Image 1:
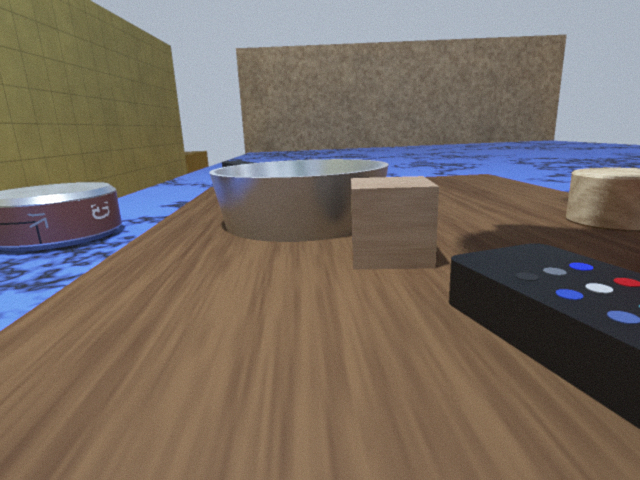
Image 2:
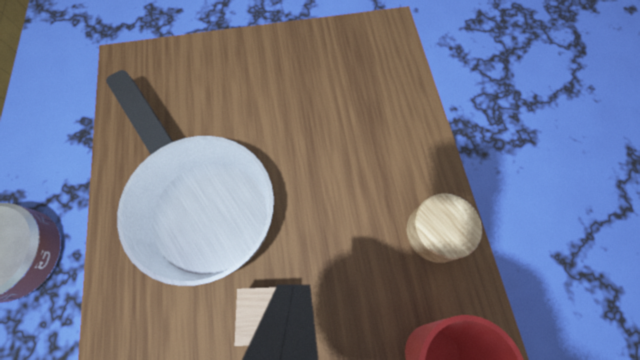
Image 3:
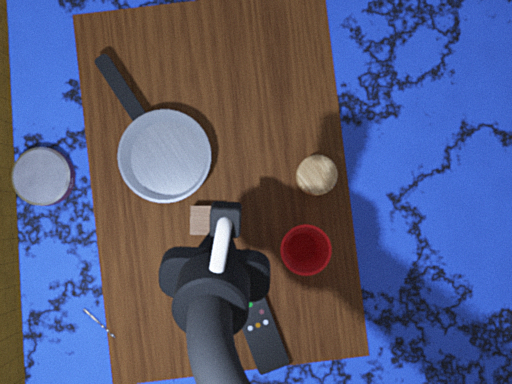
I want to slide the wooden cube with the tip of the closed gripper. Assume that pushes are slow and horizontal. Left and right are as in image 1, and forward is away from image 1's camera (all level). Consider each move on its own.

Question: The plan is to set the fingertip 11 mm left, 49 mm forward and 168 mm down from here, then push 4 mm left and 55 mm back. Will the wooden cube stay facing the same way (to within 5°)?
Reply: No.

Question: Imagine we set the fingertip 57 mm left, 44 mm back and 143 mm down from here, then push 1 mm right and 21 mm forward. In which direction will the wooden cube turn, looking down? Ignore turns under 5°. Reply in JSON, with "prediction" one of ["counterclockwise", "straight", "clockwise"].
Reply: {"prediction": "clockwise"}

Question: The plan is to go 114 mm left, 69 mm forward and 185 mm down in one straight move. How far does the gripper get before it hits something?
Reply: About 205 mm

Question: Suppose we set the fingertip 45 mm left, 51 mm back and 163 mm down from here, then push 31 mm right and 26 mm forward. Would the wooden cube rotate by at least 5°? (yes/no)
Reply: yes

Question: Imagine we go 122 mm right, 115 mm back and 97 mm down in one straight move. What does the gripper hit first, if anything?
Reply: Nothing

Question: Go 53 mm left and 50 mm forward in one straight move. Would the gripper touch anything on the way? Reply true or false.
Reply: false

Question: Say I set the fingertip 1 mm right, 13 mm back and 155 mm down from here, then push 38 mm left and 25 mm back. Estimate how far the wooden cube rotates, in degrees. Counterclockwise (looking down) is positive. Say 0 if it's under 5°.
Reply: -43

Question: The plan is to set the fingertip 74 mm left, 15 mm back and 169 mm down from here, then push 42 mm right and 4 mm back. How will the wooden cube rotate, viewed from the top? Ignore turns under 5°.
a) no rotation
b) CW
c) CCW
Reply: c

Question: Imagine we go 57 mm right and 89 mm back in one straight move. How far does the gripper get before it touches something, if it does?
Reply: All the way
